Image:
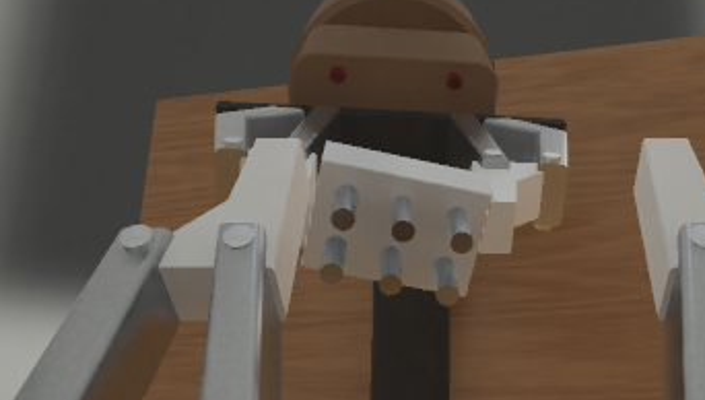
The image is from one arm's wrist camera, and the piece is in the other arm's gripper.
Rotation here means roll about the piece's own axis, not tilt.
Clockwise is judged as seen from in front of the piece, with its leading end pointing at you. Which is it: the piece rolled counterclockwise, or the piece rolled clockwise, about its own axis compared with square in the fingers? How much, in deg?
9.7° clockwise

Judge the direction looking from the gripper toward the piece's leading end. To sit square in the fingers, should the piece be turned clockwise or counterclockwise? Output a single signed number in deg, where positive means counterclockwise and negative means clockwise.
-9.7

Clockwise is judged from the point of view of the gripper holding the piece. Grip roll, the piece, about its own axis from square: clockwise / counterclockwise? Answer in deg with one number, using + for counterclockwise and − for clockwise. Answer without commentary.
9.7
